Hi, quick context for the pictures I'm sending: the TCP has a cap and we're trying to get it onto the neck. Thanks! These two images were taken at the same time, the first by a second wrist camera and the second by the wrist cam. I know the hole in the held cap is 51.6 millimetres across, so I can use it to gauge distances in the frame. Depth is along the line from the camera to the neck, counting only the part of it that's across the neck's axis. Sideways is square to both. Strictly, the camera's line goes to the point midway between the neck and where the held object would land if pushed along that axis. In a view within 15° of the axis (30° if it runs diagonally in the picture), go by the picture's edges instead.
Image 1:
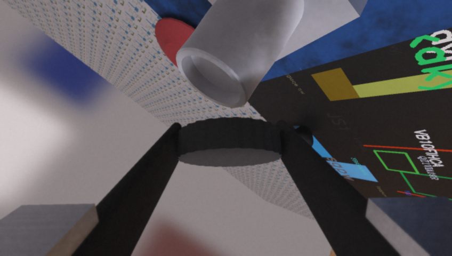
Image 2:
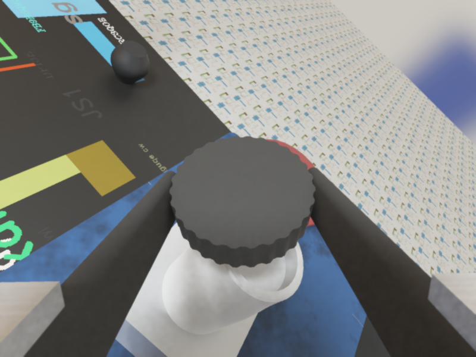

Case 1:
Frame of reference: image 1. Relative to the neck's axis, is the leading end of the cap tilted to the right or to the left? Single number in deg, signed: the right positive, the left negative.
-31.2
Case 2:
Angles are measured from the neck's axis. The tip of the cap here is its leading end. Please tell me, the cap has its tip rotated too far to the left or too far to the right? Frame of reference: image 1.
Too far to the left.
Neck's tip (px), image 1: (210, 82)
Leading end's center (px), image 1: (229, 134)
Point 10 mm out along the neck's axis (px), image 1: (201, 94)
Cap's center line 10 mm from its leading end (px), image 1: (229, 151)
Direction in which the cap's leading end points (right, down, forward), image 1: [-0.02, -0.95, 0.31]
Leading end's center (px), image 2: (242, 205)
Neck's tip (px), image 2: (264, 248)
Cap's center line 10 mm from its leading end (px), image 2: (242, 190)
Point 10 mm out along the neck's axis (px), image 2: (276, 241)
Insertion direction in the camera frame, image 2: [-0.50, 0.52, 0.69]
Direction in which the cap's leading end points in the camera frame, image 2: [0.03, 0.66, 0.75]
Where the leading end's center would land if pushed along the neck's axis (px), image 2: (219, 225)
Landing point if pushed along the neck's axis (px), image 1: (246, 105)
